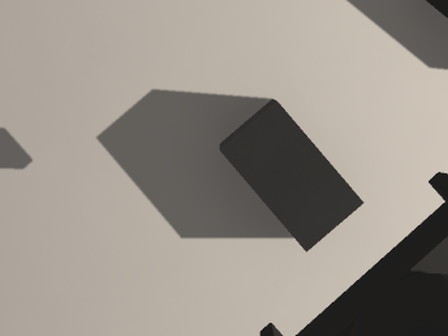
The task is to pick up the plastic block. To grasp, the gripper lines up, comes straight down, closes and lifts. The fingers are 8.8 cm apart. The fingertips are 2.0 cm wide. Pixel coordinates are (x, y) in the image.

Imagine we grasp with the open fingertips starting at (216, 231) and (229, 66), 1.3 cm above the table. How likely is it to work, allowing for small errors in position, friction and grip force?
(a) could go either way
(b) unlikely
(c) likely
b
